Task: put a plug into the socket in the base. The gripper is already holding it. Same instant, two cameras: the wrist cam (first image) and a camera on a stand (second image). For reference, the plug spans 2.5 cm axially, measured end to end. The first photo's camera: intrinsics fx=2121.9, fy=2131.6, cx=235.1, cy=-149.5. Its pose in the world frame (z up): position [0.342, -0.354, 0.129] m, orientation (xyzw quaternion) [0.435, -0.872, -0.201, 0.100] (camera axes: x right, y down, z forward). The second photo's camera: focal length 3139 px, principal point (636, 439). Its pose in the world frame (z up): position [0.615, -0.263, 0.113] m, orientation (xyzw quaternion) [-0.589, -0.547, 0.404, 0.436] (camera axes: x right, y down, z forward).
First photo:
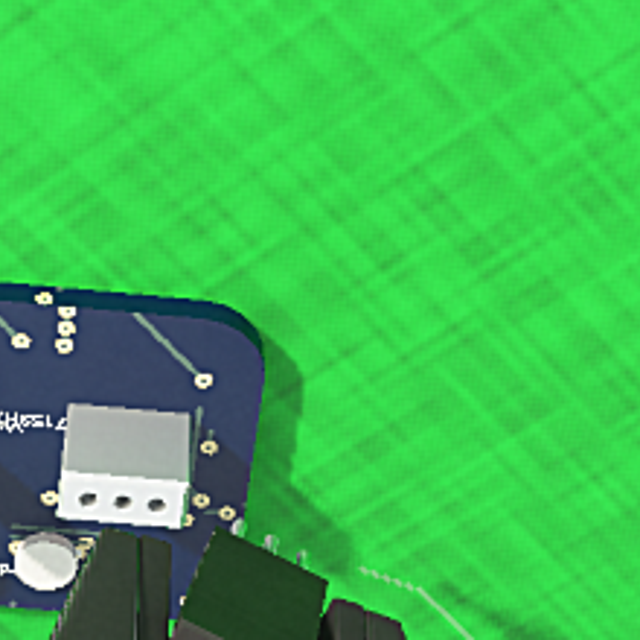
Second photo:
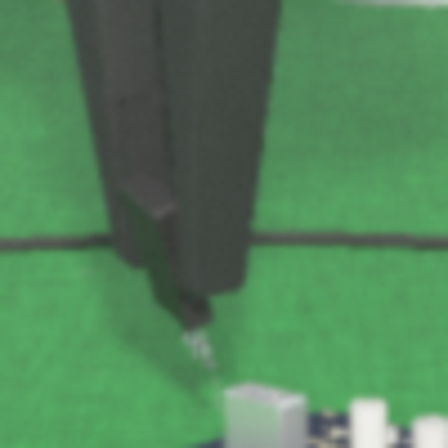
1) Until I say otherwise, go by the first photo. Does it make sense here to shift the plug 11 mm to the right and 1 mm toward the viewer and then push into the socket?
No. That move goes the wrong way. Swing the plug's rear end 7° to the right and 25° away from the viewer, pivoting on its leading end. Twist it 17° anticlockwise, as seen from its rear end. Shift the plug 11 mm to the left and 1 mm toward the viewer. Then guide it straight in.
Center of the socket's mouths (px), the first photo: (123, 503)
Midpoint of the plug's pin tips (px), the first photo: (271, 541)
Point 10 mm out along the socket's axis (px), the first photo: (116, 607)
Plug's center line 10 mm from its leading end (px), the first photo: (257, 590)
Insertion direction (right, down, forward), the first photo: [0.00, -0.44, 0.90]
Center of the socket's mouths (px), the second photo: (264, 393)
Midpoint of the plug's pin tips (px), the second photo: (198, 355)
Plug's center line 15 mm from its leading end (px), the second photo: (169, 258)
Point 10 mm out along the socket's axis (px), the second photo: (261, 310)
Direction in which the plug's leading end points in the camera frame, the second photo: [0.13, 0.74, 0.66]
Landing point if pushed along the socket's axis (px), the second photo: (198, 377)
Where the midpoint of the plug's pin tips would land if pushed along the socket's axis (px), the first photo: (271, 514)
